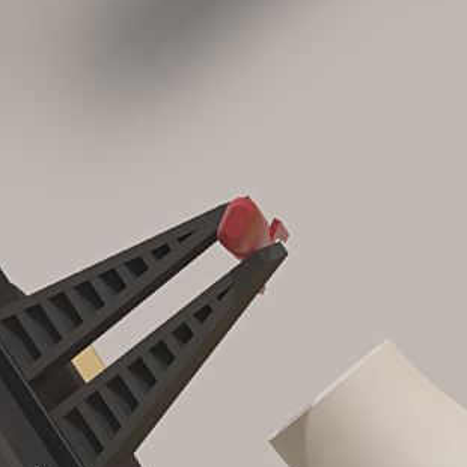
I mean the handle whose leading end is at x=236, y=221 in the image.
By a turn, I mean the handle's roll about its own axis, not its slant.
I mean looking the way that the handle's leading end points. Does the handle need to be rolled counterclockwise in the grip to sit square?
Yes
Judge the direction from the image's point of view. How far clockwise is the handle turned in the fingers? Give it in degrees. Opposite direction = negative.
-31
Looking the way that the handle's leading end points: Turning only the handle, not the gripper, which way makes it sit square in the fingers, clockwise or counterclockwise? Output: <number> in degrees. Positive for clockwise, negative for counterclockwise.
-31
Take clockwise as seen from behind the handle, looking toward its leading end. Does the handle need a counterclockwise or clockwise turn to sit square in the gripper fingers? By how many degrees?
Counterclockwise, 31°
